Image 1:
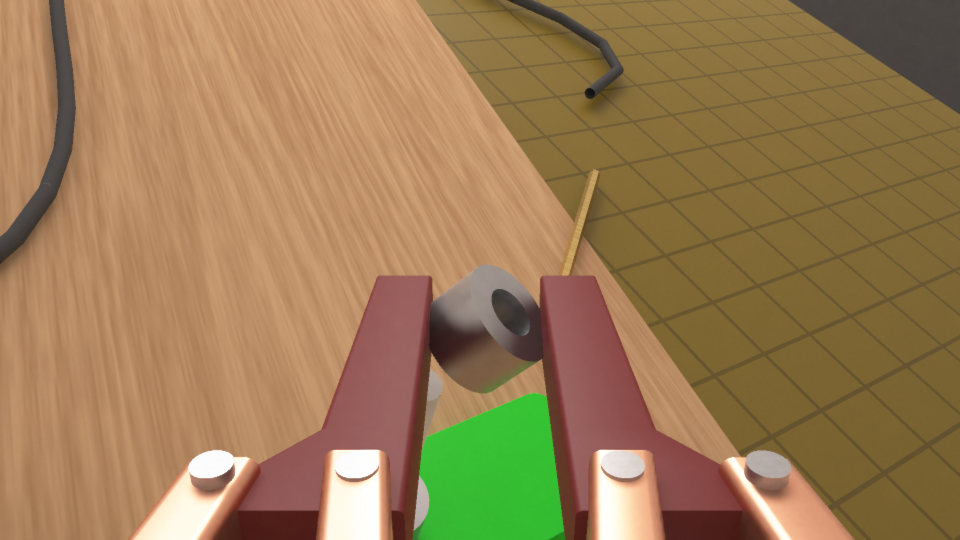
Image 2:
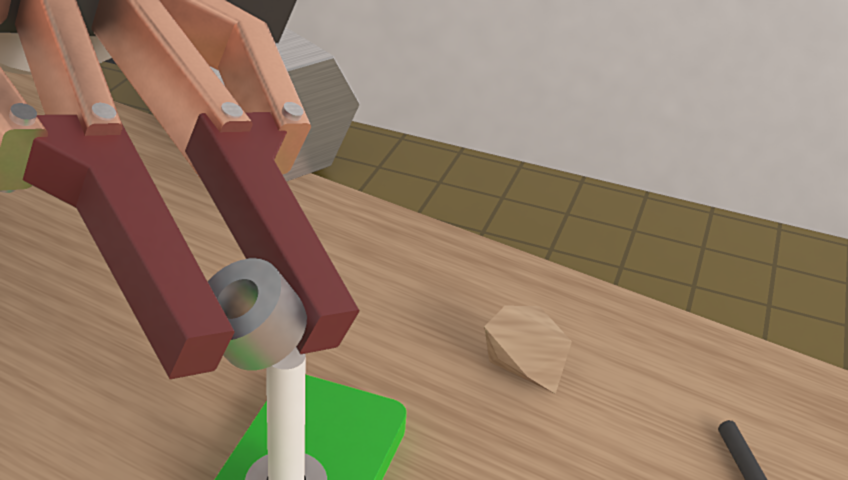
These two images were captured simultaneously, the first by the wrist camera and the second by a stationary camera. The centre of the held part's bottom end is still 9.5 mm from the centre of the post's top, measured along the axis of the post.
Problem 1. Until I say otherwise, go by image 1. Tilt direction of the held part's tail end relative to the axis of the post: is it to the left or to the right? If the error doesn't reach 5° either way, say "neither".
right

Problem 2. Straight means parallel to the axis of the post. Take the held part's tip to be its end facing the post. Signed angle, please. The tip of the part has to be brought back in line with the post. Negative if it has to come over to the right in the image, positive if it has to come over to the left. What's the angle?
-29°

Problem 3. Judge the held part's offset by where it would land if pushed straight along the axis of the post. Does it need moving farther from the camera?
No.
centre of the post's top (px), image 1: (420, 383)
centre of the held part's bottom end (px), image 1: (463, 345)
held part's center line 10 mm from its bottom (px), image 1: (507, 314)
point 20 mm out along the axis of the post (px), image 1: (446, 299)
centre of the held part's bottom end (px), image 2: (265, 330)
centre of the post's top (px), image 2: (285, 356)
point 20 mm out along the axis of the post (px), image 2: (285, 272)
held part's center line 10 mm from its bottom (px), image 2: (239, 301)
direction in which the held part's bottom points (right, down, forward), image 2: [0.35, 0.58, 0.74]
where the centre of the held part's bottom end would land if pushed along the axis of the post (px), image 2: (265, 368)
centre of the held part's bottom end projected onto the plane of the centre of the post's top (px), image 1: (450, 383)

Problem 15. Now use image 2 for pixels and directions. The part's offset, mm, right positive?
-3.8 mm

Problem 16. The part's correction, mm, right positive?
3.8 mm
